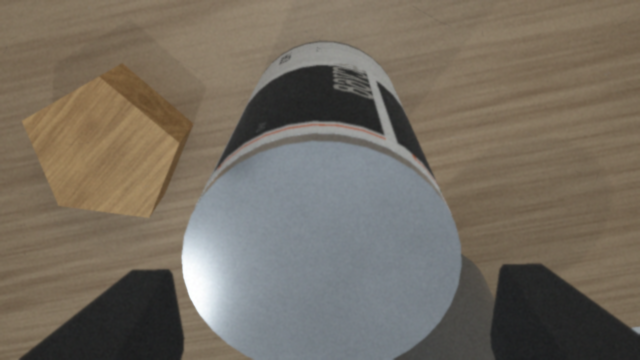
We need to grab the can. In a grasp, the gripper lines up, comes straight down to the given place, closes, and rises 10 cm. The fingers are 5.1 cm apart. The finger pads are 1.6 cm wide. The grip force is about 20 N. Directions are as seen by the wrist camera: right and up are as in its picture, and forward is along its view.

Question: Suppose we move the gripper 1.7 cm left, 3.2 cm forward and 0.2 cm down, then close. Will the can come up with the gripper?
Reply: No

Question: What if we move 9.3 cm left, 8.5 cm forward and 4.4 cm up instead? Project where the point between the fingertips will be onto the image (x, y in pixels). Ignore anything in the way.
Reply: (46, 108)

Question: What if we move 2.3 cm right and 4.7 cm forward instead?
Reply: (421, 259)
